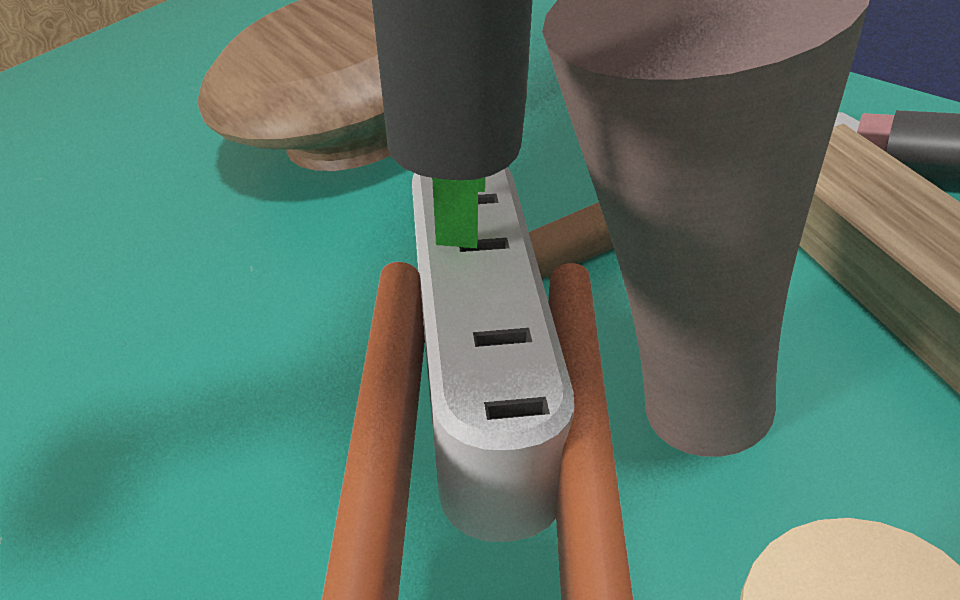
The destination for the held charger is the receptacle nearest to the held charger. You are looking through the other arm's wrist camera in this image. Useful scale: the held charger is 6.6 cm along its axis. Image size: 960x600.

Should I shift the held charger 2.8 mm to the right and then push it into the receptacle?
No. Swing the held charger's rear end 10° away from the viewer, pivoting on its tip. Twist it 12° anticlockwise, as seen from its rear end. Then make that move, and guide it straight in.

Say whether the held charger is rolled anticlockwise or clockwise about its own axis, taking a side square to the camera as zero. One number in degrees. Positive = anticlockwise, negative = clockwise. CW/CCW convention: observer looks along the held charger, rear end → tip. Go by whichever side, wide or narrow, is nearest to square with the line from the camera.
-7

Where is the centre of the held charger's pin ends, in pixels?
(461, 216)

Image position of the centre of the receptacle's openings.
(479, 221)

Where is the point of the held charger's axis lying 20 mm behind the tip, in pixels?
(459, 112)

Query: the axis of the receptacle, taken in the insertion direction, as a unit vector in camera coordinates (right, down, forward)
[0.01, 0.76, 0.65]

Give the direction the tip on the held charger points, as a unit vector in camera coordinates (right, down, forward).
[-0.01, 0.64, 0.77]

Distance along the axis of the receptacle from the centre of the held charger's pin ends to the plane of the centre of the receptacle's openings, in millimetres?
1.3 mm

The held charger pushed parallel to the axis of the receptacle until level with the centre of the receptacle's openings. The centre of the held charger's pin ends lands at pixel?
(461, 223)

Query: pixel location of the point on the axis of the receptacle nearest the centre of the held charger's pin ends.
(479, 214)

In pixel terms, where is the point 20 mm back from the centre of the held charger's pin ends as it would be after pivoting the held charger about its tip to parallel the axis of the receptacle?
(458, 99)
